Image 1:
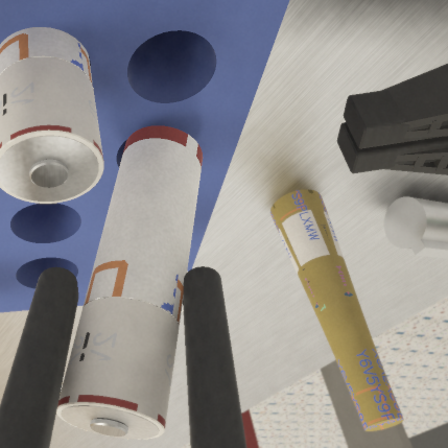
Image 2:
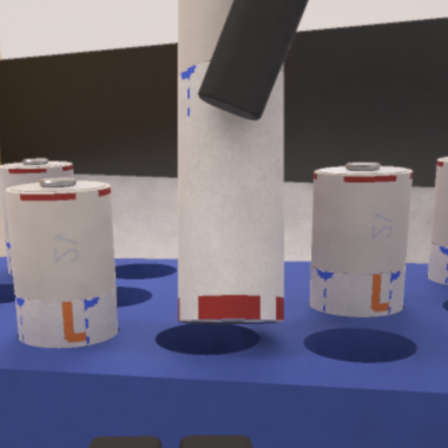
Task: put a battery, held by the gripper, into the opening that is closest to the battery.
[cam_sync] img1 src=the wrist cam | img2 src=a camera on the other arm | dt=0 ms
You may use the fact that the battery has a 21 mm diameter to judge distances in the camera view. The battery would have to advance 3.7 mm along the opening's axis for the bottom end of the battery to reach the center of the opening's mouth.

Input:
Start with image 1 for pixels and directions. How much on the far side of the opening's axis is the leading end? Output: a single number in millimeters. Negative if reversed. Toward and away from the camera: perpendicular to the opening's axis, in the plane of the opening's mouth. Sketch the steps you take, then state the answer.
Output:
Image 1: leading end at (163, 152), opening at (154, 155)
Image 2: leading end at (230, 323), opening at (207, 337)
Let g be the gap along the axis, d the offset away from image 1's camera, and s the offset to the right in image 1
s ≈ 2.6 mm
In image 1 it looks -0.1 mm out along the axis: 0.75 g + 0.66 d - 0.01 s = -0.1
In image 2 it looks 4.6 mm across the axis (right is positive): -0.99 d + 0.13 s = 4.6
Solving: g = 3.7 mm, d = -4.3 mm
So: -4.3
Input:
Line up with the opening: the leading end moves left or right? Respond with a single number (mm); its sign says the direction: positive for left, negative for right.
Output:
+2.6
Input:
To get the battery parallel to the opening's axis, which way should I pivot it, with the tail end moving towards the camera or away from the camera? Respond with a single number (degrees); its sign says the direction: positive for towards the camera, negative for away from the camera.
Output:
-3
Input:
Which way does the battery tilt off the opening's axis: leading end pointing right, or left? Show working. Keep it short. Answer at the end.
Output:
Leading end at (163, 152)
50 mm back along its center line: (129, 325)
If it were straight, that would be at (204, 325)
The difference has a component of 73.5 px left
At about 4.72 px/mm, that's 73.5 / 4.72 = 15.6 mm
Its tail end leans asin(15.6 / 50) = 18° that way, so its leading end points right
So: Right
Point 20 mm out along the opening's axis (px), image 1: (167, 212)
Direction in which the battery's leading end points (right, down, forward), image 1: [0.15, -0.78, 0.61]
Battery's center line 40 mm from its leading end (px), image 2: (230, 123)
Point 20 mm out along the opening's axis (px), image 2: (206, 240)
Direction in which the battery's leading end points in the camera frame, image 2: [0.00, 1.00, -0.02]
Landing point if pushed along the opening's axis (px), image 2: (230, 340)
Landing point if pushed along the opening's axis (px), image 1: (161, 142)
